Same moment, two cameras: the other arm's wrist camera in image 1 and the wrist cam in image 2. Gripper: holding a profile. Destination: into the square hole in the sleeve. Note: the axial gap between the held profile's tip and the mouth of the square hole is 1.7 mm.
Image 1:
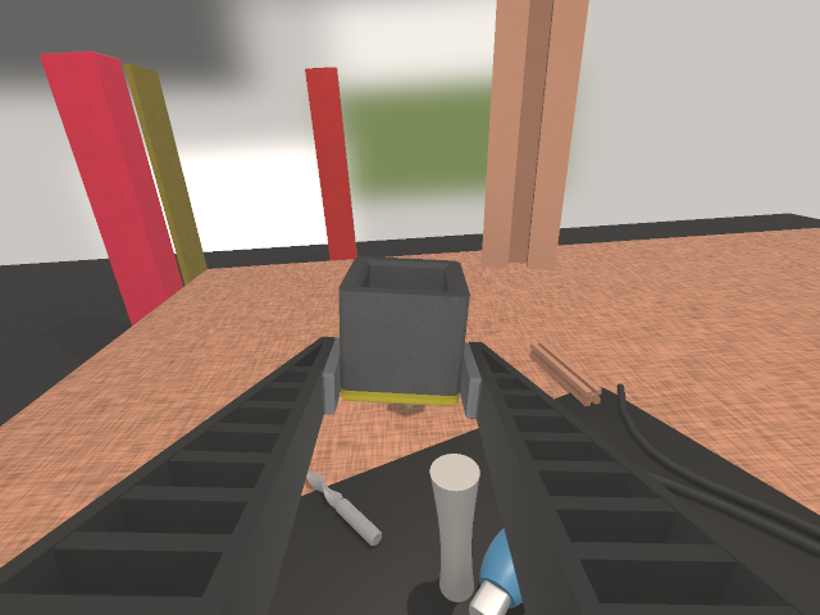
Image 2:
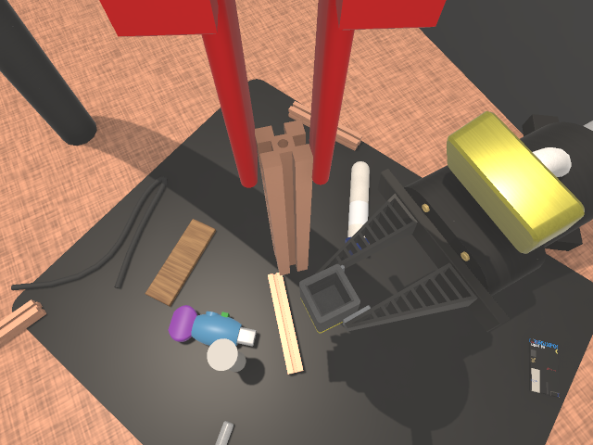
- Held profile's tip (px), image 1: (517, 258)
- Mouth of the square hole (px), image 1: (406, 273)
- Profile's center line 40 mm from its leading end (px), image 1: (535, 55)
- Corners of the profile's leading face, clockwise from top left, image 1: (486, 248), (549, 251), (554, 270), (481, 266)
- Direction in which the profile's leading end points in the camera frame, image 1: [0.01, 0.92, 0.39]
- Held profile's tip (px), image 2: (290, 259)
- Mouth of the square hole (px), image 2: (329, 292)
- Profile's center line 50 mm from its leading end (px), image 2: (287, 217)
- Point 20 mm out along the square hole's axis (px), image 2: (330, 279)
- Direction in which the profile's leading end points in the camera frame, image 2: [0.01, 0.44, 0.90]
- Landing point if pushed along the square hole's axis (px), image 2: (290, 260)
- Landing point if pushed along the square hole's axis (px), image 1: (516, 266)
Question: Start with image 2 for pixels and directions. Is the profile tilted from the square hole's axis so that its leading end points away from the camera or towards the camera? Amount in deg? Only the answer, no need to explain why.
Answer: Away, 3 degrees
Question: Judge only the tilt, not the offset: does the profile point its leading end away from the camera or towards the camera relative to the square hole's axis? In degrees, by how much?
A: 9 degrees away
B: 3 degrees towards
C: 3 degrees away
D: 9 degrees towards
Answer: C
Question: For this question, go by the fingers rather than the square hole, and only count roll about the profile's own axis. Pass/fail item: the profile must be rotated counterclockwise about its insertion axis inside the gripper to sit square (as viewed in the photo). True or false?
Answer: False
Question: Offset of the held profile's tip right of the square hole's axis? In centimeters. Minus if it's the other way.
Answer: -1.95
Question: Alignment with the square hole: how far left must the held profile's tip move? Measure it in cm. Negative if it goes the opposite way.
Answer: -1.95
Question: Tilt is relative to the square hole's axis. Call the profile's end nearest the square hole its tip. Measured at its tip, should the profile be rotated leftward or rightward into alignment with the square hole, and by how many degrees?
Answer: Rightward, 2°
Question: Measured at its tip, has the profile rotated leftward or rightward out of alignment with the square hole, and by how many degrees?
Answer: Leftward, 2°
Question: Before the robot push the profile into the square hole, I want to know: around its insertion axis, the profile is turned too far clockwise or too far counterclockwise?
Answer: Too far clockwise
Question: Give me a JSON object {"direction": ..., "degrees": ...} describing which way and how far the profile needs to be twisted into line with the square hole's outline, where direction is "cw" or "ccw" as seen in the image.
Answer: {"direction": "ccw", "degrees": 12}
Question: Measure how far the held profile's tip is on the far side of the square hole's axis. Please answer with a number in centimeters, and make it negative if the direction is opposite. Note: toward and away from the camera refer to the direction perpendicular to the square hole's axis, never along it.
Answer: 1.84
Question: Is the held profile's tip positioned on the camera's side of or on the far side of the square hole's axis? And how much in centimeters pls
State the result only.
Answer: Far side, 1.84 cm
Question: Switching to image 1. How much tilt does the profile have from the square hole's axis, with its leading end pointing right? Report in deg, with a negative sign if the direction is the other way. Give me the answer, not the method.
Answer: 3
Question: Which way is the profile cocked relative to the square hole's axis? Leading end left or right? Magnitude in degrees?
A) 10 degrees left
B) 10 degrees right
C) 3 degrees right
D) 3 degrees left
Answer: C
